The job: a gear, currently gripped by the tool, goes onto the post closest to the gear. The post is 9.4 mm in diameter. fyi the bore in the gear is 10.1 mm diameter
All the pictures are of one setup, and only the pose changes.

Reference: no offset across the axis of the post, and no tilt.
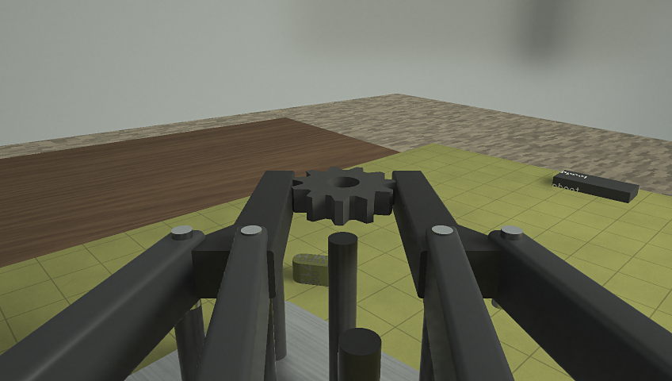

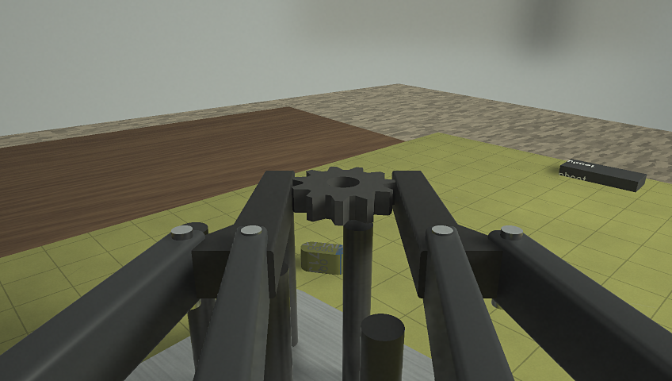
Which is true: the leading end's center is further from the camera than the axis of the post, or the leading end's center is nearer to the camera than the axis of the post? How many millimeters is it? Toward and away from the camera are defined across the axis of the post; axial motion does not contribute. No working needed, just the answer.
Further, 0.3 mm

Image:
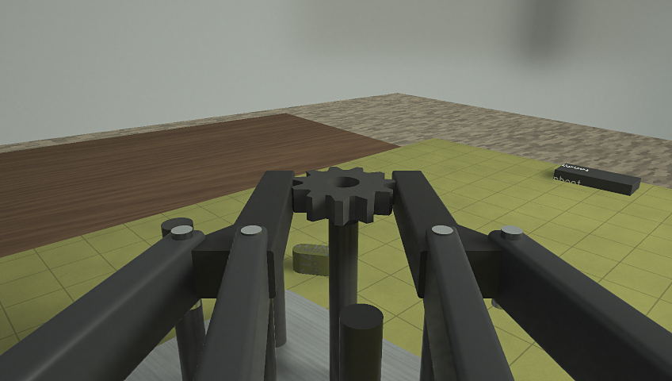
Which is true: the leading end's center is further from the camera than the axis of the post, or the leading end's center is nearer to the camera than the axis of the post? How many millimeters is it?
Nearer, 0.2 mm

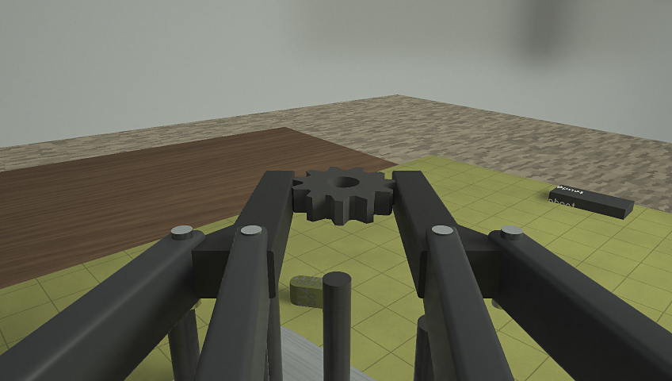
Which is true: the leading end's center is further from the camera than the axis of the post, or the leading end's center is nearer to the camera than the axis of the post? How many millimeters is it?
Further, 1.5 mm
